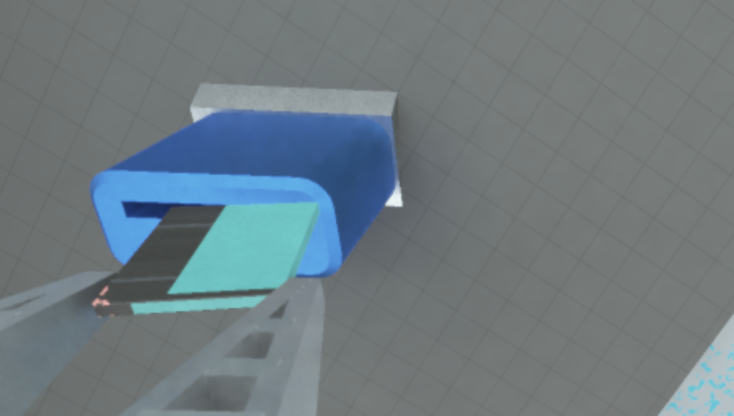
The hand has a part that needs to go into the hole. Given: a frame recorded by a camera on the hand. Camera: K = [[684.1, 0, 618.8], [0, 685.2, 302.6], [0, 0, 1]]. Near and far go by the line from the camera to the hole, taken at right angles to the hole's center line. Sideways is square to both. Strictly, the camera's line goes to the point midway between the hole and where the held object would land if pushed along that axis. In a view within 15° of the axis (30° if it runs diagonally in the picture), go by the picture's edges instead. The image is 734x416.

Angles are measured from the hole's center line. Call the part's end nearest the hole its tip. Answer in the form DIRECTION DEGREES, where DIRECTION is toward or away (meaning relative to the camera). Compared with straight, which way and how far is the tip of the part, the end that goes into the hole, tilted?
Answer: away 7

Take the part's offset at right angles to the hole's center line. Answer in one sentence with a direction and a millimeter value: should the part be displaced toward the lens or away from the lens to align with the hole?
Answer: It should be displaced 13.4 mm away from the lens.

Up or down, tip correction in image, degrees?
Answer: Down 8°

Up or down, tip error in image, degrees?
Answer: Up 8°

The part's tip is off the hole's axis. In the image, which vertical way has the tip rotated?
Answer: Up
